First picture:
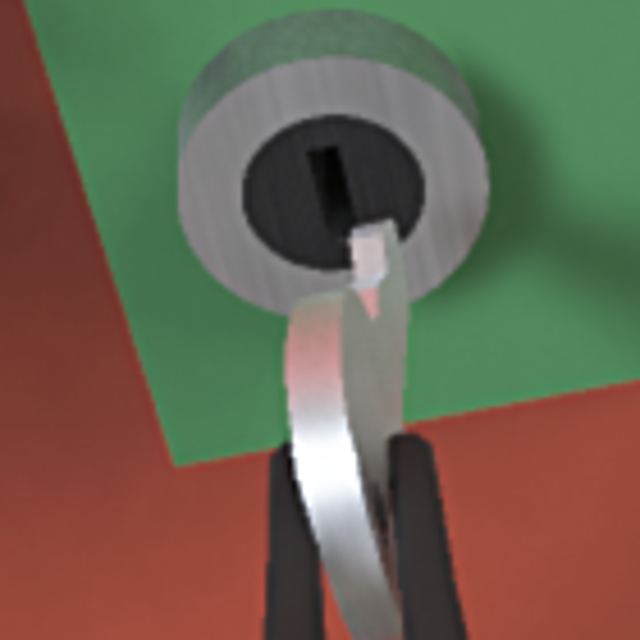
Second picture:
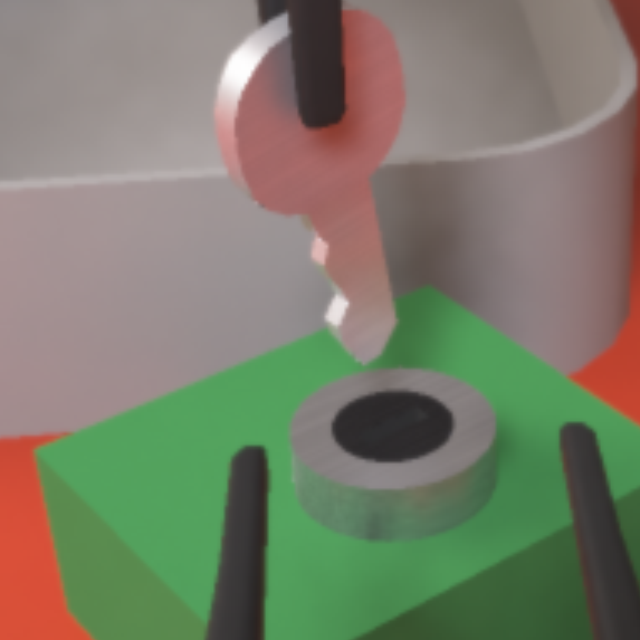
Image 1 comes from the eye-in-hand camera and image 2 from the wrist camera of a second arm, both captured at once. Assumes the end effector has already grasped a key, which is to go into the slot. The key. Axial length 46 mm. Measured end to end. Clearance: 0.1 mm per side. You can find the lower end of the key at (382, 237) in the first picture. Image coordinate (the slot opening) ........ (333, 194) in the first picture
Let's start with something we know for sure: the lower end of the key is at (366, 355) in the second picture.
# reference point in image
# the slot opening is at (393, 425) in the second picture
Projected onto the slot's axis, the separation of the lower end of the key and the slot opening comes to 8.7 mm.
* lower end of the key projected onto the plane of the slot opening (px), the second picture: (370, 414)
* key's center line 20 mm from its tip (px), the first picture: (370, 357)

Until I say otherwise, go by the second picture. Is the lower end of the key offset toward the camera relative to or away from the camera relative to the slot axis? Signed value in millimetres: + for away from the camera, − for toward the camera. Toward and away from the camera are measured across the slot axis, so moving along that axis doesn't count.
3

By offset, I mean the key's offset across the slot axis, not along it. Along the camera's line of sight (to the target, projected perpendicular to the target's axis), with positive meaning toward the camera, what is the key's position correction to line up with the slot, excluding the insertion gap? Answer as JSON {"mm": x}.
{"mm": 3}

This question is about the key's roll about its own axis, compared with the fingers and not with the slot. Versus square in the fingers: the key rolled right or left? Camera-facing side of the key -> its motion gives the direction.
right

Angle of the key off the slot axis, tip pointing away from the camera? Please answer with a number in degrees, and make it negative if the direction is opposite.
9
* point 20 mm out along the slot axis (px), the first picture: (345, 340)

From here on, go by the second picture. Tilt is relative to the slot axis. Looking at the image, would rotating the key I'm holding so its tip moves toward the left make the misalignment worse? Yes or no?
No

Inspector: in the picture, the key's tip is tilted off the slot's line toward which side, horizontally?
Right
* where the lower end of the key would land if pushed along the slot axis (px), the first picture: (375, 177)
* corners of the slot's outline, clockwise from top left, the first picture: (306, 150), (338, 144), (360, 237), (329, 243)
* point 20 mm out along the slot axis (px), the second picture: (384, 282)
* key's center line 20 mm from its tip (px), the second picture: (337, 222)

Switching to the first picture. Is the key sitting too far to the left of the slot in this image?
No

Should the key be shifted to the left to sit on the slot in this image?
Yes
